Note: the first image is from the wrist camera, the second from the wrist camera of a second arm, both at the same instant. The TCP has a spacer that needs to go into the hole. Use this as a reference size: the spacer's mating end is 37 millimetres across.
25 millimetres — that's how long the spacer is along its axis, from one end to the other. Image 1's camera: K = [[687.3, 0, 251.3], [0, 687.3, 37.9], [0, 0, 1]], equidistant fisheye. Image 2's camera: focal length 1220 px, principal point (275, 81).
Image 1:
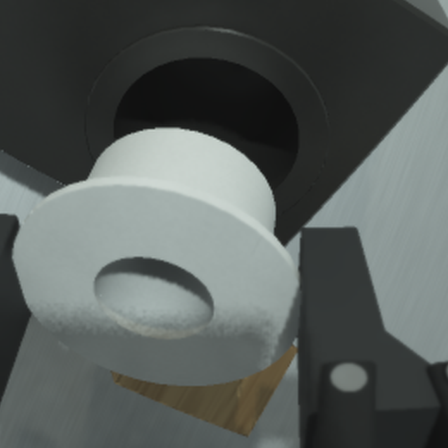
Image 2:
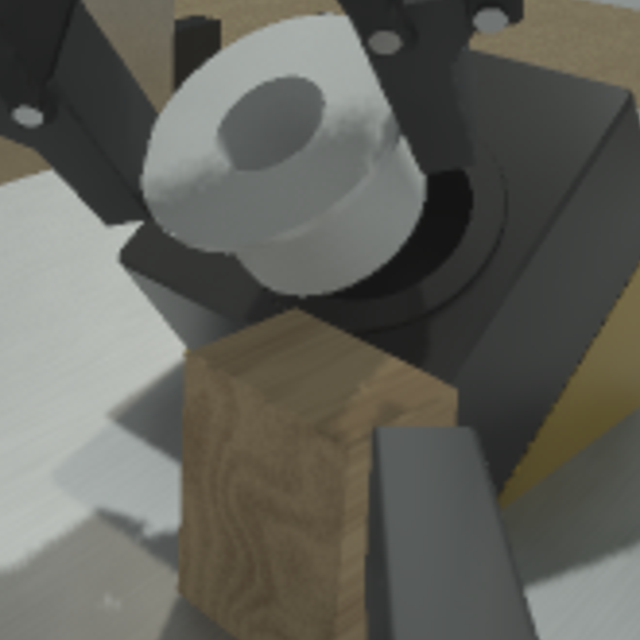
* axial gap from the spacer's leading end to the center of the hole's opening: 0.0128 m
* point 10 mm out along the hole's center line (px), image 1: (201, 170)

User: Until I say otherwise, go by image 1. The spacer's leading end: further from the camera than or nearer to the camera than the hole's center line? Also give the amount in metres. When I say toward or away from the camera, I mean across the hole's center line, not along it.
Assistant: 0.0077 m further

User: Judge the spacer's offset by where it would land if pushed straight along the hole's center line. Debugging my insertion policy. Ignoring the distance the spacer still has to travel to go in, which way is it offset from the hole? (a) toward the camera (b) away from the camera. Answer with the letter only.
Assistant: b
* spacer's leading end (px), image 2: (329, 208)
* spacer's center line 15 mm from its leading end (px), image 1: (164, 260)
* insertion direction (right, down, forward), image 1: [0.03, -0.44, 0.90]
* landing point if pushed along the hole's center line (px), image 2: (353, 249)

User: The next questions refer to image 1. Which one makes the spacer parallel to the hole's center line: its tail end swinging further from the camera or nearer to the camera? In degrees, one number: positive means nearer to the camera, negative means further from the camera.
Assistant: 0.8
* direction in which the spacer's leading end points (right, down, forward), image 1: [0.10, -0.44, 0.89]
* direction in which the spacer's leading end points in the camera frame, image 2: [0.44, 0.65, 0.62]
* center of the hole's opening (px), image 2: (375, 215)
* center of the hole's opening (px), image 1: (205, 140)

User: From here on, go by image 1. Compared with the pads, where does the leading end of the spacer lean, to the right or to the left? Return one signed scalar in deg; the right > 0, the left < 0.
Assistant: 4.4
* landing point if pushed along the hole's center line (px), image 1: (187, 167)
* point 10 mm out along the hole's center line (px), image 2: (358, 183)
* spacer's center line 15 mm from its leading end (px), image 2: (294, 157)
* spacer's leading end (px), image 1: (180, 207)
